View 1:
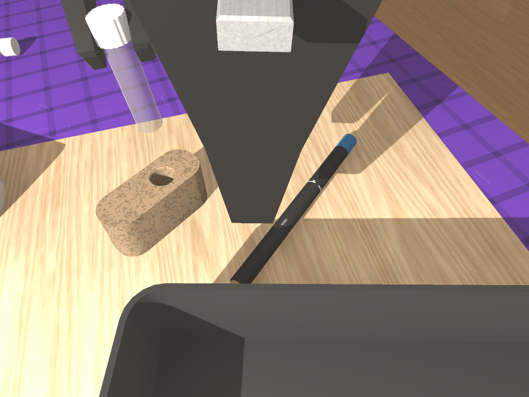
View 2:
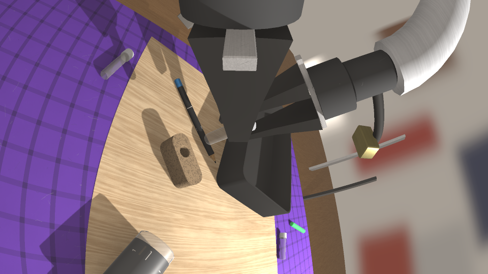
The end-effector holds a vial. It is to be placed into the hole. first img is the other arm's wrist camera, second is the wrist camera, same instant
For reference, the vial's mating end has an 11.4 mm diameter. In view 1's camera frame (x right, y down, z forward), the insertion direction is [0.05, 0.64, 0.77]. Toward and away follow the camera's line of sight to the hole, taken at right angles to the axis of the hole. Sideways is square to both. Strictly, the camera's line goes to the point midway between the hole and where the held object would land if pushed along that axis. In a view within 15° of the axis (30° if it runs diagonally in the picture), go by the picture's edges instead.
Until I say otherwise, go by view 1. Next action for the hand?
Tilt the vial's back end 3.1° right, pivoting on its tip. Shift the vial 2.5 mm left and 2.3 mm away from the camera. Then guide it straight in.
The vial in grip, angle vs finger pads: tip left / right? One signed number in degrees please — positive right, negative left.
3.1
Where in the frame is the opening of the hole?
[162, 175]
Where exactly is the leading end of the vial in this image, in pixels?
[150, 125]
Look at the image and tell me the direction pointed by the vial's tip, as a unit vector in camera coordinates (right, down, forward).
[0.11, 0.63, 0.77]
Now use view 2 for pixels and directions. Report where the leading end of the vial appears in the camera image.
[208, 139]
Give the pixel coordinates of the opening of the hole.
[184, 151]
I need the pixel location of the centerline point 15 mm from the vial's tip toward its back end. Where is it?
[218, 135]
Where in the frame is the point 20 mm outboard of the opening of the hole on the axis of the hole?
[196, 145]
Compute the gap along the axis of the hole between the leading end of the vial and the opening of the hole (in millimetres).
35.2
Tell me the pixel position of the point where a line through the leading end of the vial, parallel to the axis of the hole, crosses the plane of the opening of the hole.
[186, 149]
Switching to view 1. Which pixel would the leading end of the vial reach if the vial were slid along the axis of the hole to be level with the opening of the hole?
[168, 177]
